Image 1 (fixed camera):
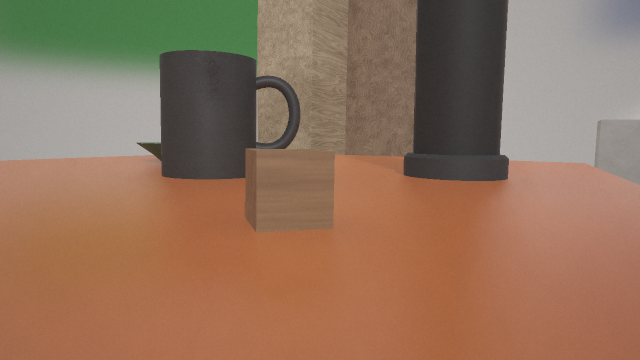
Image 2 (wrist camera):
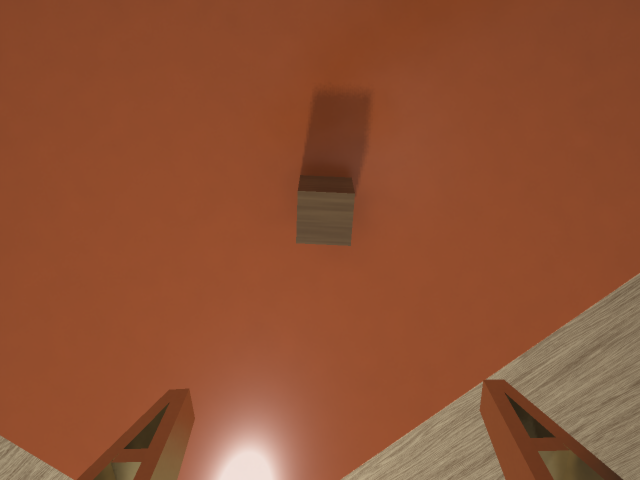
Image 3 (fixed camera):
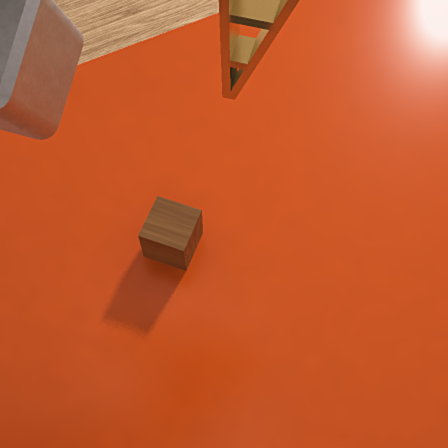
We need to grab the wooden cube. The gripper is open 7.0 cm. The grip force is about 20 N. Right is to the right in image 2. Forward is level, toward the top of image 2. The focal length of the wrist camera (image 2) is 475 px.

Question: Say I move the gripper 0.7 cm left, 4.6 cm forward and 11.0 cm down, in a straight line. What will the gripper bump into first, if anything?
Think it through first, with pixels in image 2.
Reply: Path of the gripper's tip: [335, 399] to [314, 125]
Height above the table: 15.7 cm to 4.7 cm
Nothing is in the way.
Answer: Nothing
